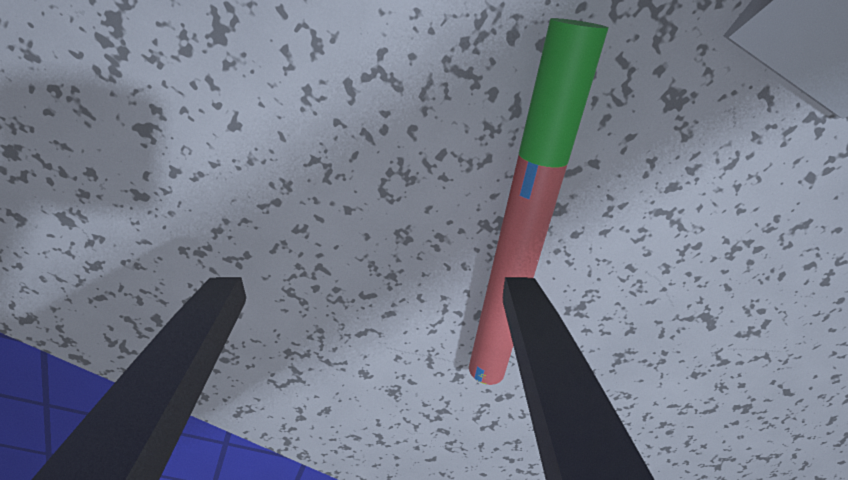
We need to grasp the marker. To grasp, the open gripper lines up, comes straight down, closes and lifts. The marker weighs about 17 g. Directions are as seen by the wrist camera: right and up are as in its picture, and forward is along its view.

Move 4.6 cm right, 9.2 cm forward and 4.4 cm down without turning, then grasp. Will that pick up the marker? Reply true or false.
true

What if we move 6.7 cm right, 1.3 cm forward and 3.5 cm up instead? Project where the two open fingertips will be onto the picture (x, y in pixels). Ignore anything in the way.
(517, 148) and (747, 149)

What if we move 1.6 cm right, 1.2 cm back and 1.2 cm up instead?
(297, 234) and (588, 235)

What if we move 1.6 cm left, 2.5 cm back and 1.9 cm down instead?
(100, 409) and (439, 408)

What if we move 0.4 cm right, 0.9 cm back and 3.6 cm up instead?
(245, 126) and (526, 127)

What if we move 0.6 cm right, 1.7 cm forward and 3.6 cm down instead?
(290, 413) and (513, 412)

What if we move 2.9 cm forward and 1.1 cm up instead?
(281, 241) and (486, 241)

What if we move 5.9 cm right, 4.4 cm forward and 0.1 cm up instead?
(473, 270) and (656, 270)
